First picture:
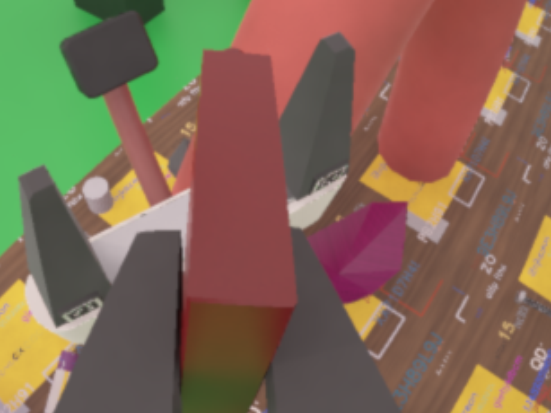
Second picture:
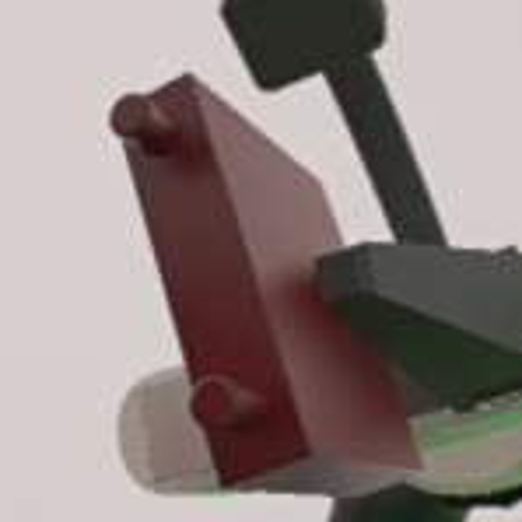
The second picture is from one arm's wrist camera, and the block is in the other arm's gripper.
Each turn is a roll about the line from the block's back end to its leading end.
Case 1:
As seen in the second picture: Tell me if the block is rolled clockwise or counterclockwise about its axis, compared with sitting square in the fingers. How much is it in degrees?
counterclockwise, 7 degrees
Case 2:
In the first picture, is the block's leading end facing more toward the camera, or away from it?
away
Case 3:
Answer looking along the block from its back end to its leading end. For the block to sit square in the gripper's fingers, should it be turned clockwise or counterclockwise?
counterclockwise
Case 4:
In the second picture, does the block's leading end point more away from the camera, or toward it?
toward
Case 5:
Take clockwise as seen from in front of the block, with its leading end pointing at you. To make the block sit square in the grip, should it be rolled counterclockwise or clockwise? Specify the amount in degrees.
clockwise, 7 degrees
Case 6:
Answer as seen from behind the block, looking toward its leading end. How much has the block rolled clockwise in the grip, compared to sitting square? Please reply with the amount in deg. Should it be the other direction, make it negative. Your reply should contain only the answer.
7
